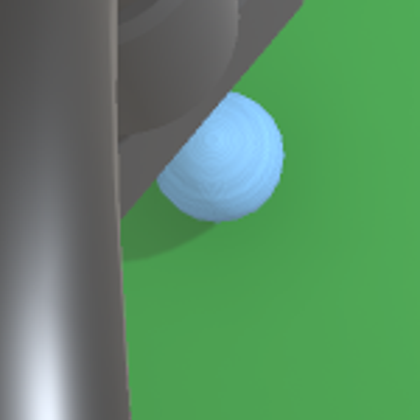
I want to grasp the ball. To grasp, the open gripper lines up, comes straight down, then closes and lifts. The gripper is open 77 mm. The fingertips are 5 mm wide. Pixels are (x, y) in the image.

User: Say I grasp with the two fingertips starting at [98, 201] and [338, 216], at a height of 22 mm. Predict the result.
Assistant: It slips out as the fingers close.
